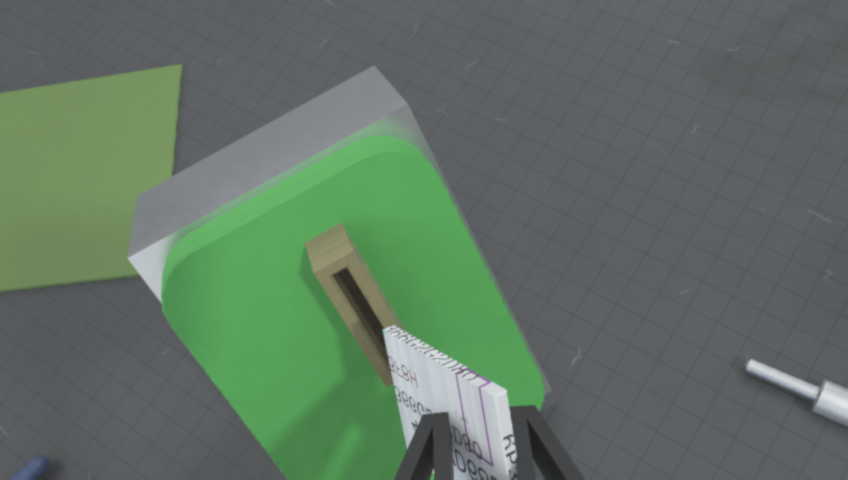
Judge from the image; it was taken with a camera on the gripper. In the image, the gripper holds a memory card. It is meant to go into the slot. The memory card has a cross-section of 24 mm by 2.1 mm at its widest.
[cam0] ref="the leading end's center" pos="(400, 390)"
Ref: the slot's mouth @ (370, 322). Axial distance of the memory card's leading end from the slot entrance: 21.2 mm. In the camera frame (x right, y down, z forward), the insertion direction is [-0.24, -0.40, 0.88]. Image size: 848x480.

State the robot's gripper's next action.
Tilt the memory card's rear end 19° left and 4° to the far side, pivoting on its leading end. Turn it 19° counterclockwise, as seen from its rear end. Shift the memory card 0.6 mm left and 1.9 mm to the near side. Then slide it straight in.
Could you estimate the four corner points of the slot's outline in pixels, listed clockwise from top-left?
(332, 276), (347, 268), (405, 364), (392, 372)
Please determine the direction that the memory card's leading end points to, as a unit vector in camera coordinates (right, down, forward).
[-0.51, -0.20, 0.83]
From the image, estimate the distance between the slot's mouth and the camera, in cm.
16.6 cm
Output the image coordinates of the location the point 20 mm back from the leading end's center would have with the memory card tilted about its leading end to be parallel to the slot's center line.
(429, 463)
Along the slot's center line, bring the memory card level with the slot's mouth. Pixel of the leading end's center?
(376, 329)
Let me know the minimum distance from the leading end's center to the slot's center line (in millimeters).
2.0 mm
